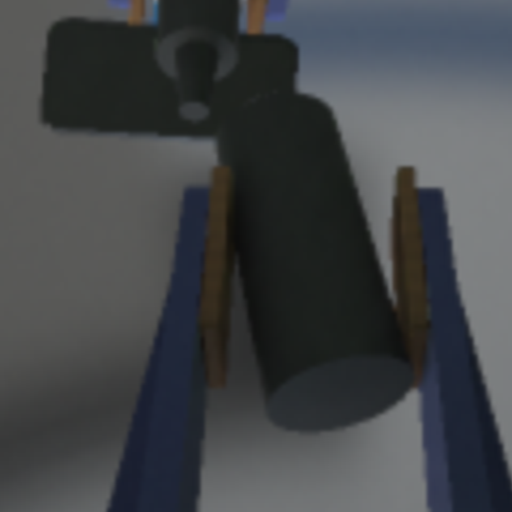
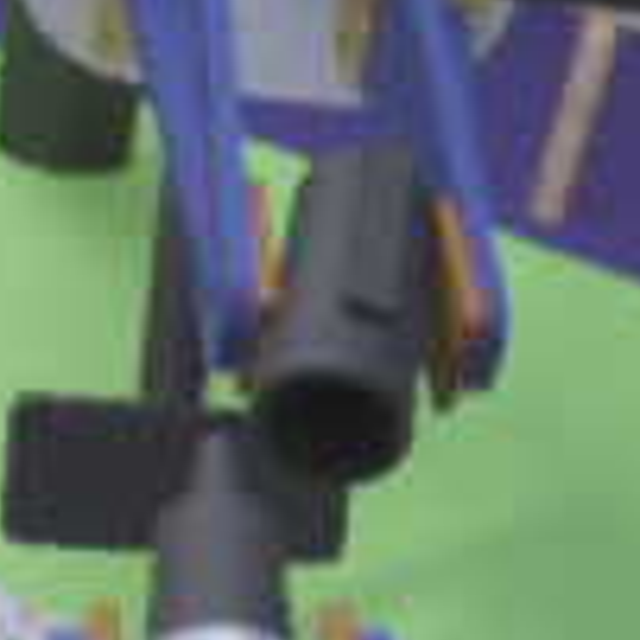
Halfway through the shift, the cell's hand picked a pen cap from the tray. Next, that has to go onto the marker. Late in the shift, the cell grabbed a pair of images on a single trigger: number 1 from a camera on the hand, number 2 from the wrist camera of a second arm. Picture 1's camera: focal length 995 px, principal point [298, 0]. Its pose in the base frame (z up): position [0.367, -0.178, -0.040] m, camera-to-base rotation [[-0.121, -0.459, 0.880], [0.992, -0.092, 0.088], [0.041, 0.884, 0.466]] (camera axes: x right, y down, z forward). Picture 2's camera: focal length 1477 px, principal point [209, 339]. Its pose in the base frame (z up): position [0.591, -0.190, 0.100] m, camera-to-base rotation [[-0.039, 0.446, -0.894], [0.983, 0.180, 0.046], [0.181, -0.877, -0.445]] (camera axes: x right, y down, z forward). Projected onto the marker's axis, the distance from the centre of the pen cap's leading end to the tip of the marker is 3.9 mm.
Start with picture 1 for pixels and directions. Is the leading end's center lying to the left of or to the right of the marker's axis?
Right

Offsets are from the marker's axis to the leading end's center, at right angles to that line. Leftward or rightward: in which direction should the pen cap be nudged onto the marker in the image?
Leftward

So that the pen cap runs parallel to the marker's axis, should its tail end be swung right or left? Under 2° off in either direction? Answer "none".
Left

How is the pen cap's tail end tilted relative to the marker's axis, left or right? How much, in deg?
Right, 9.6°
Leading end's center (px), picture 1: [275, 132]
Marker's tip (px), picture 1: [194, 111]
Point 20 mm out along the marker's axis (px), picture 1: [188, 243]
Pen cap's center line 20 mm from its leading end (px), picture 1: [309, 267]
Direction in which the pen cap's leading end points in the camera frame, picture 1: [-0.21, -0.67, 0.72]
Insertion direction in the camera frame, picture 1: [-0.04, -0.68, 0.73]
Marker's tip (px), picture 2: [217, 449]
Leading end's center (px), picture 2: [329, 431]
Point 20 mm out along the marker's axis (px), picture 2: [217, 303]
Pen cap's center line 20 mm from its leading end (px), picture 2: [349, 295]
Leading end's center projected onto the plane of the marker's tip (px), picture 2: [331, 461]
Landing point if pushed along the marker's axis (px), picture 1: [274, 109]

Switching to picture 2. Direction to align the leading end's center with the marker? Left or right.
Left
